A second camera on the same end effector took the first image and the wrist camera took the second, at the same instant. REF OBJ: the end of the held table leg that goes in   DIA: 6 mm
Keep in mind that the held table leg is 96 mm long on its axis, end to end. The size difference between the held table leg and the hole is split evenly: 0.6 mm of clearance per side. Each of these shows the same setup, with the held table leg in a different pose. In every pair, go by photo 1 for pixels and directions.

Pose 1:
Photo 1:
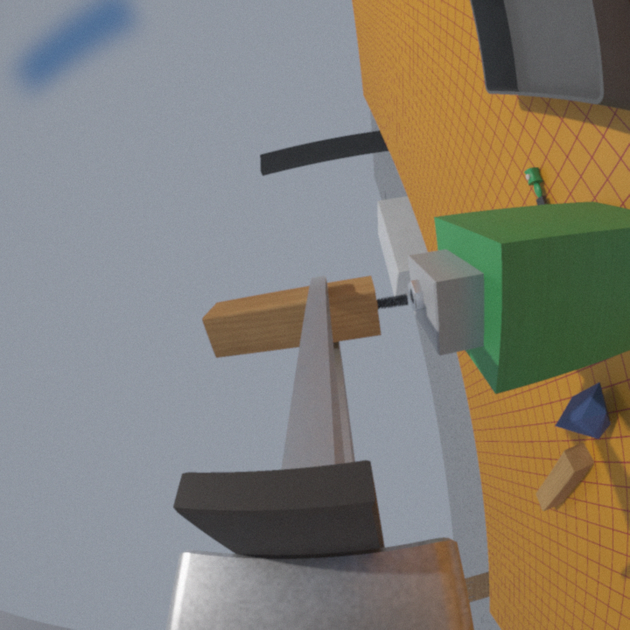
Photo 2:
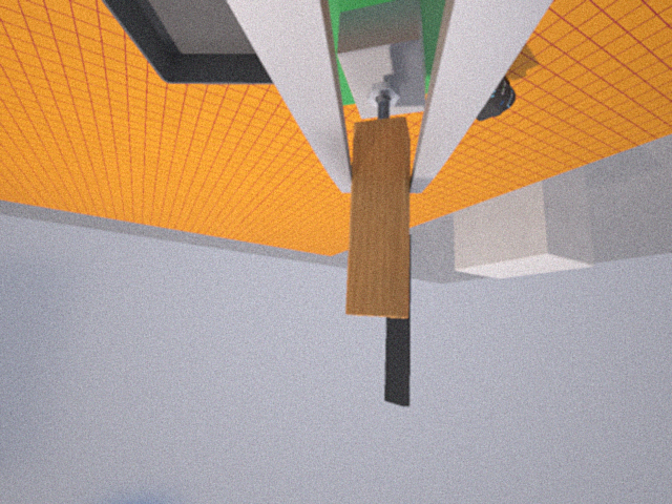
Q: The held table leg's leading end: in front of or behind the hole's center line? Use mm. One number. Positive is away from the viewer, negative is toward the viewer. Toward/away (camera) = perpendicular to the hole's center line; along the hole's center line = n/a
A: -0.7
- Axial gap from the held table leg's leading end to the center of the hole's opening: 2.4 mm

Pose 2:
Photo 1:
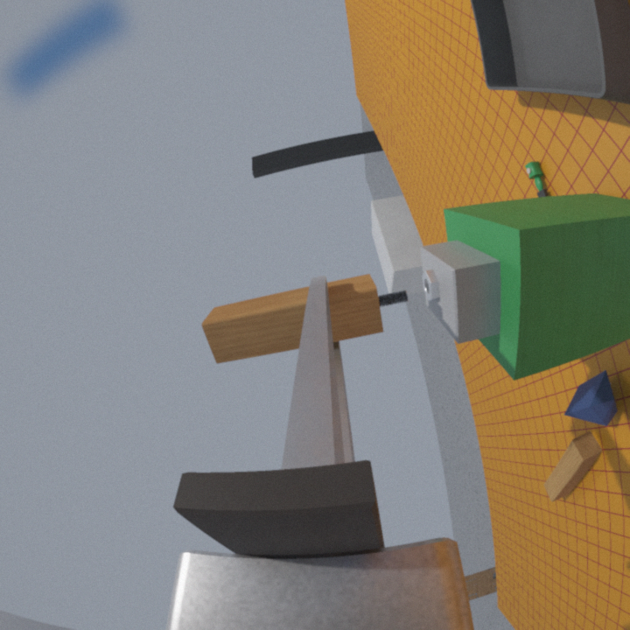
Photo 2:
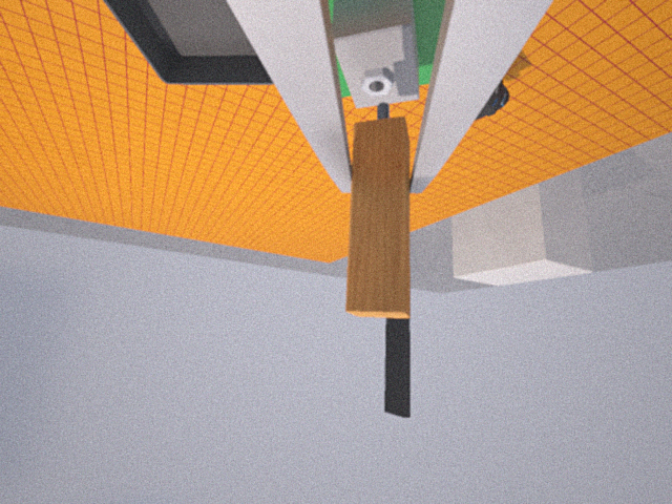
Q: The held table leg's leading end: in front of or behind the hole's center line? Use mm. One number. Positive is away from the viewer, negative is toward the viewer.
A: 2.5
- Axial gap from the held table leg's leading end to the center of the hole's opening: 10.0 mm
